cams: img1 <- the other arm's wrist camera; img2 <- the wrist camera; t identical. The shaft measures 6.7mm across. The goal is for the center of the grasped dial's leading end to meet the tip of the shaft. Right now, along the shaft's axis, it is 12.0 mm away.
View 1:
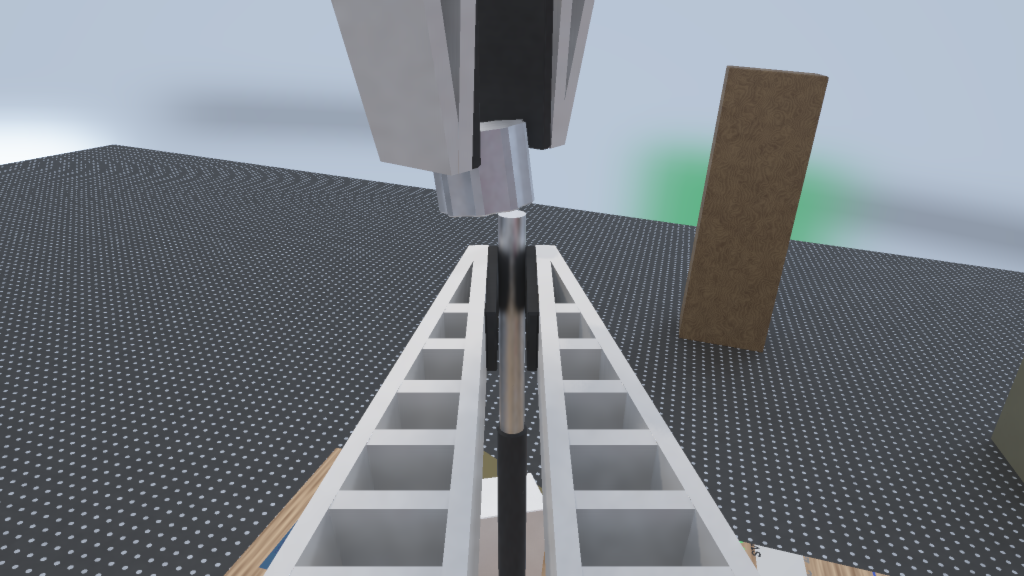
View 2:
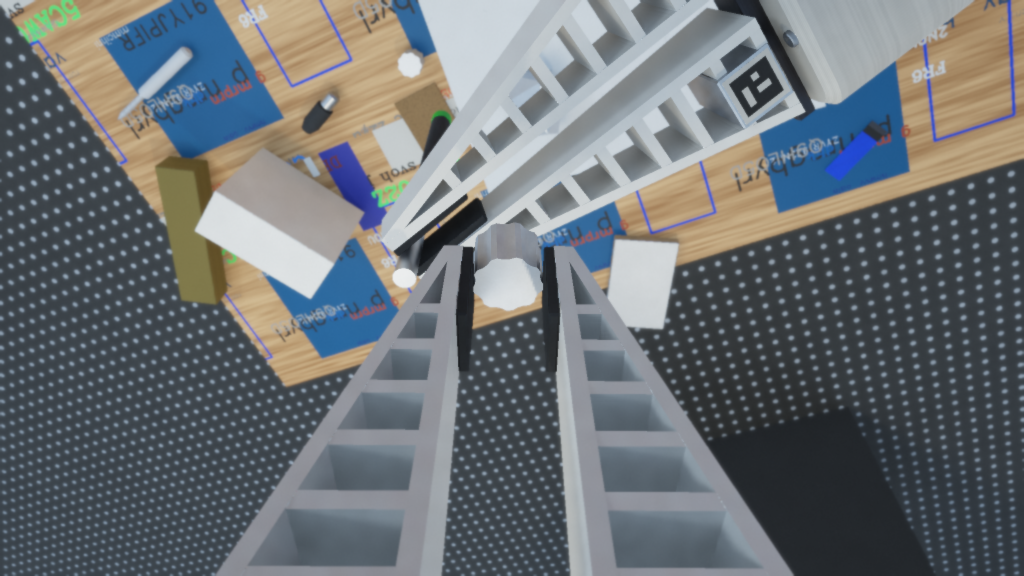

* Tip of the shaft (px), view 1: (511, 213)
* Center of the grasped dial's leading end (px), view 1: (487, 205)
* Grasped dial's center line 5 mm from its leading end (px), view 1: (483, 178)
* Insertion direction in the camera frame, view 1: [0.00, 0.92, 0.39]
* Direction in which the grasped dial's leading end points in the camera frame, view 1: [0.12, 0.94, 0.33]
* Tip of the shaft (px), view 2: (404, 278)
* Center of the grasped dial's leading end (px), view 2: (507, 248)
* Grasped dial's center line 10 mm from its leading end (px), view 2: (507, 273)
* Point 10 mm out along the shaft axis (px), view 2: (399, 297)
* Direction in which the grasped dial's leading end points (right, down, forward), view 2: [-0.02, -0.68, 0.74]
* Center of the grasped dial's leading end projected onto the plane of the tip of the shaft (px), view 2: (507, 225)
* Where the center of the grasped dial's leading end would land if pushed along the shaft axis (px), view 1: (488, 265)
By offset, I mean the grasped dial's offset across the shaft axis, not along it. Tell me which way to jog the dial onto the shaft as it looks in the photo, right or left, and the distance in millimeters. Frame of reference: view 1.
Right, 5 millimeters
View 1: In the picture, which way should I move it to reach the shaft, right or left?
right
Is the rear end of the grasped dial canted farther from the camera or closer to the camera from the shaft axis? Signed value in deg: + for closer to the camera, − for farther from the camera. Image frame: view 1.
-3.9
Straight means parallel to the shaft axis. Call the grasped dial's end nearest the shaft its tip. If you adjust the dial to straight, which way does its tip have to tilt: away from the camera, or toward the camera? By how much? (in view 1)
Away from the camera, 3.9 degrees
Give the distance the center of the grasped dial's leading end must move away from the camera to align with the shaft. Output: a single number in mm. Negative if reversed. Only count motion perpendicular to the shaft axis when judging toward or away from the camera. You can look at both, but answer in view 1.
35
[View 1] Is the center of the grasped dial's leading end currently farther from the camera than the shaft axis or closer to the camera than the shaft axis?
Closer
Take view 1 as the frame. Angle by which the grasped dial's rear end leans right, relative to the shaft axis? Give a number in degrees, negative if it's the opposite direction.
-7.1
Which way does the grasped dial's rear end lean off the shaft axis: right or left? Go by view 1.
Left
